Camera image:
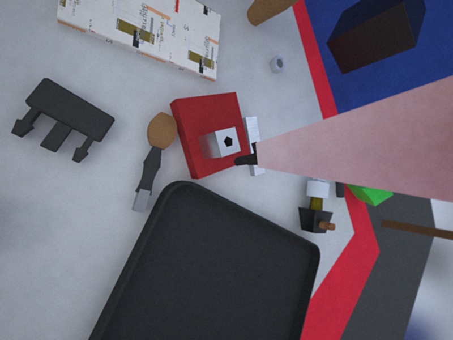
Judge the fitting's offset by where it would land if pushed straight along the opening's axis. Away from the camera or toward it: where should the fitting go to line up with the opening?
Toward it

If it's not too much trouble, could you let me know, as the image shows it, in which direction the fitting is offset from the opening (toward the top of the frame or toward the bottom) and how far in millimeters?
Toward the bottom of the frame, 16 mm

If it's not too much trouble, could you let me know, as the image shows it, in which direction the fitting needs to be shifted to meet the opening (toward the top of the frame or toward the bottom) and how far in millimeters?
Toward the top of the frame, 16 mm

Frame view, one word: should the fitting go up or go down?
up

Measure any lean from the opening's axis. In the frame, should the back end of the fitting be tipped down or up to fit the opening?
down

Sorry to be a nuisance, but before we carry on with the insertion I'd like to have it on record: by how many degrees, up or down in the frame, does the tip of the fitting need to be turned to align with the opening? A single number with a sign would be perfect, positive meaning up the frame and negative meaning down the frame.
+4°
